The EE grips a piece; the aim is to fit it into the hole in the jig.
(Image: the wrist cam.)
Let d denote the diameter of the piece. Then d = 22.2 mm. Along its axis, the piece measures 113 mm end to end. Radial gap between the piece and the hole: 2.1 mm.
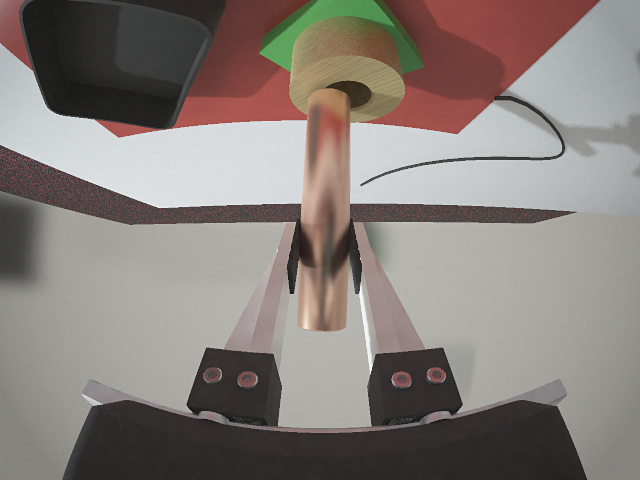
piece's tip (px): (329, 101)
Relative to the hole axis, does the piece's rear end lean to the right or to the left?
left
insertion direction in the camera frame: [0.00, -0.99, 0.12]
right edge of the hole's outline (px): (371, 97)
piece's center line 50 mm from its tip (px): (326, 188)
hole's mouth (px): (347, 97)
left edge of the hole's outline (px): (322, 97)
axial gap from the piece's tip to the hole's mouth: 3 mm
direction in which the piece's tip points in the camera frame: [0.04, -0.99, 0.14]
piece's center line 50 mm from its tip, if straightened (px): (330, 189)
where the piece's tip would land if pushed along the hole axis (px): (329, 97)
